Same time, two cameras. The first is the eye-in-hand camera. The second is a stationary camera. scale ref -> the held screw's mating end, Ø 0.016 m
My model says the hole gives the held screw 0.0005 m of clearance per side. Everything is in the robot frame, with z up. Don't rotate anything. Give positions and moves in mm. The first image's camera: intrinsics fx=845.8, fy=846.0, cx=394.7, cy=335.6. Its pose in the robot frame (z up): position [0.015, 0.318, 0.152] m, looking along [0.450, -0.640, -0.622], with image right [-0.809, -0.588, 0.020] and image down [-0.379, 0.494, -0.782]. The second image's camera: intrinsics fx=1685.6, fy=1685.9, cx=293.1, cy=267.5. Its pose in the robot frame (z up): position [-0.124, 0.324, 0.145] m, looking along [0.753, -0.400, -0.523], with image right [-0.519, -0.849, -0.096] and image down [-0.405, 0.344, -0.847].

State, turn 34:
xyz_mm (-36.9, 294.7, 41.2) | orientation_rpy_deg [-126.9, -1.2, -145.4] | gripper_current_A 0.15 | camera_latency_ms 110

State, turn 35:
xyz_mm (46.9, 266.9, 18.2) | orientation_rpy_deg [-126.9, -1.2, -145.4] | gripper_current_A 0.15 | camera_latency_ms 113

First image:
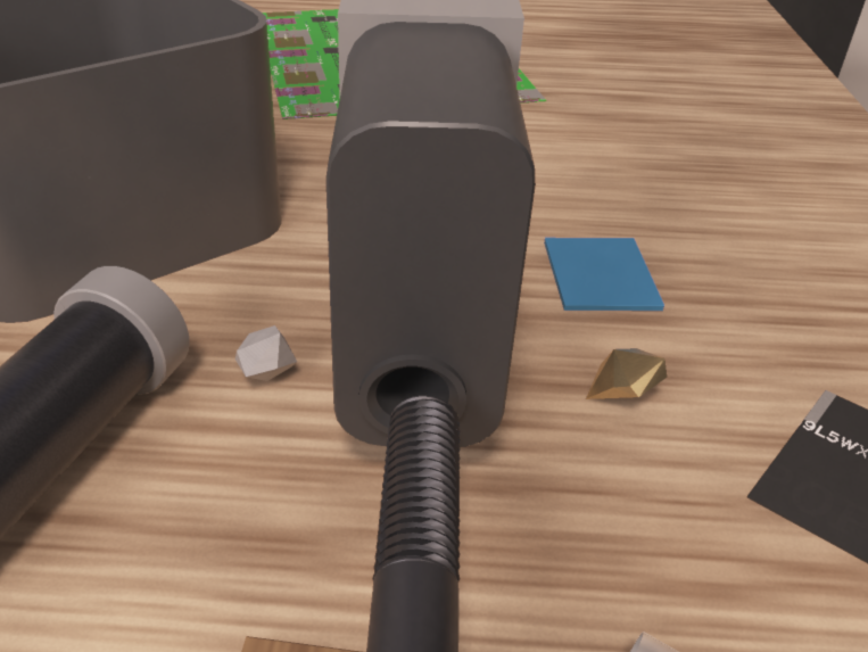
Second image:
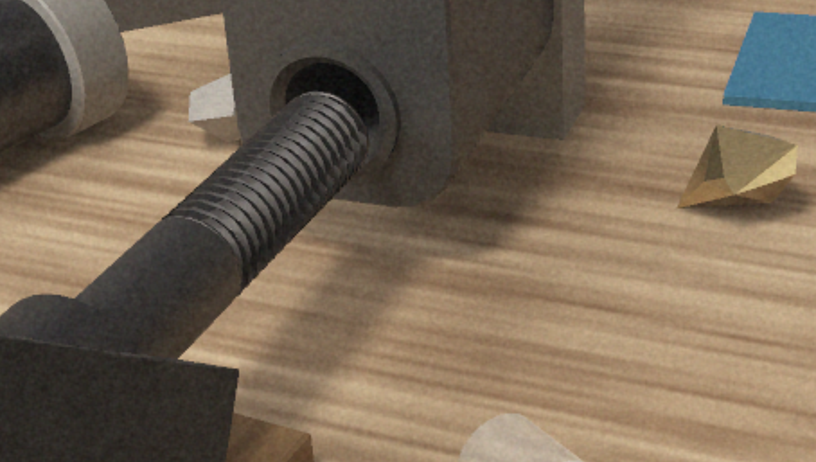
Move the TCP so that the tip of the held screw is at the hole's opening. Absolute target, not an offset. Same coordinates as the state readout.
(52.7, 263.2, 18.1)
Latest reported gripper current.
0.15 A
